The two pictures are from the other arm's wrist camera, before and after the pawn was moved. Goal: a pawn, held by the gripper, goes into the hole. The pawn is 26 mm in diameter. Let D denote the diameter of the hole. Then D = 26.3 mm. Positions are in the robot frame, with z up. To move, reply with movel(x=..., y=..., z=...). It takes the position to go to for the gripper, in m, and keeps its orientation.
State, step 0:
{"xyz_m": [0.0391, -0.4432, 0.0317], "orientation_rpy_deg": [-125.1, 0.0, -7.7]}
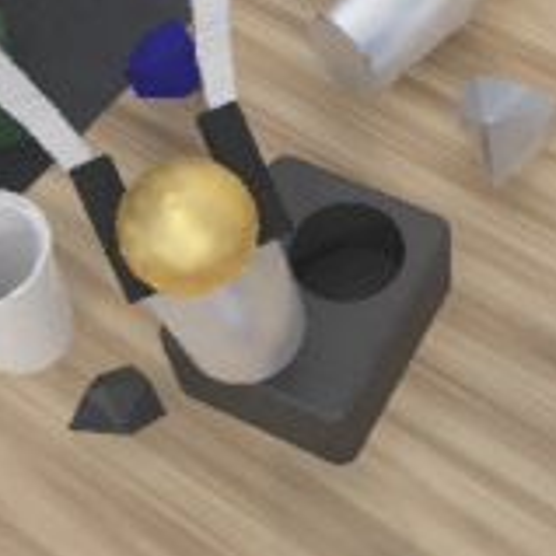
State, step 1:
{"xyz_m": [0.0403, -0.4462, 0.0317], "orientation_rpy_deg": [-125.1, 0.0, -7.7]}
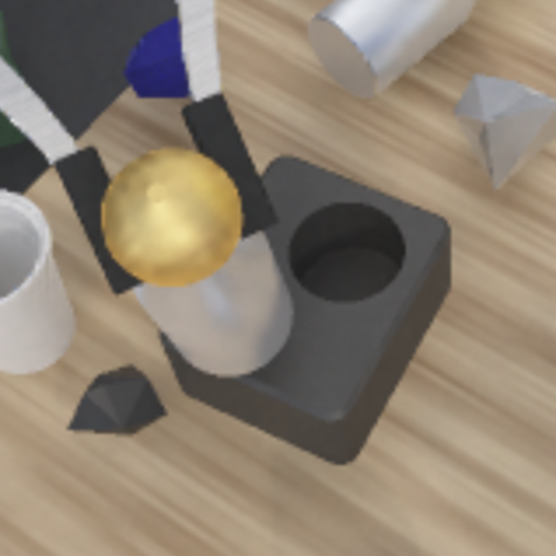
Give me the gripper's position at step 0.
[0.0391, -0.4432, 0.0317]
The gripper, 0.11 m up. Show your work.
Now at [0.0403, -0.4462, 0.0317]
Move by [0.0000, 0.0000, 0.1100]
x: 0.0403 + 0.0000 = 0.0403
y: -0.4462 + 0.0000 = -0.4462
z: 0.0317 + 0.1100 = 0.1417
Answer: movel(x=0.0403, y=-0.4462, z=0.1417)
